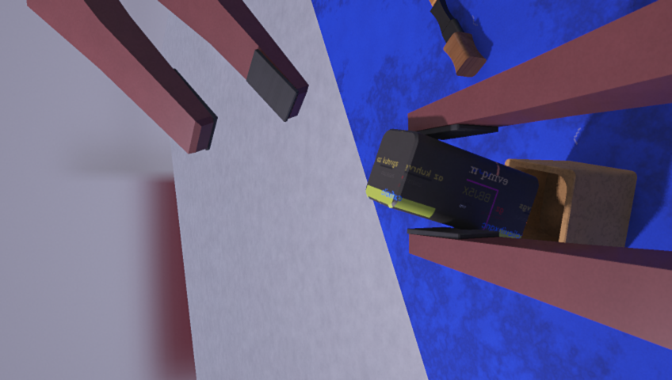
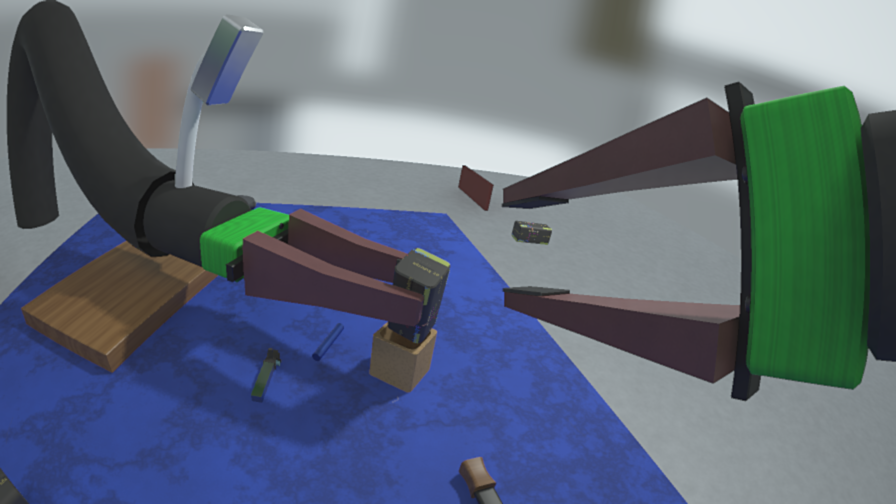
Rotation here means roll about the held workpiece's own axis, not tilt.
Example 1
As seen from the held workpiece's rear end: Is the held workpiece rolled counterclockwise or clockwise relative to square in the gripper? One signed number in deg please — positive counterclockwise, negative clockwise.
-10
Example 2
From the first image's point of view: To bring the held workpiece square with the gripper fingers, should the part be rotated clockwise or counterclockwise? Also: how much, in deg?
Counterclockwise, 10°
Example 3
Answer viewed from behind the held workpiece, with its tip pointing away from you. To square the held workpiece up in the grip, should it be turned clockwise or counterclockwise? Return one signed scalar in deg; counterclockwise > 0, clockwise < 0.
+10
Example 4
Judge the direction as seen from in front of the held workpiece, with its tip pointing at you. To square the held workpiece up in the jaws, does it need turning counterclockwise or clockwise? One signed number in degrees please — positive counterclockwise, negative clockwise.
-10
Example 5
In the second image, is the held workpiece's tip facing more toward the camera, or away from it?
Away
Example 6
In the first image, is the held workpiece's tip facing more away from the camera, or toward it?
Away
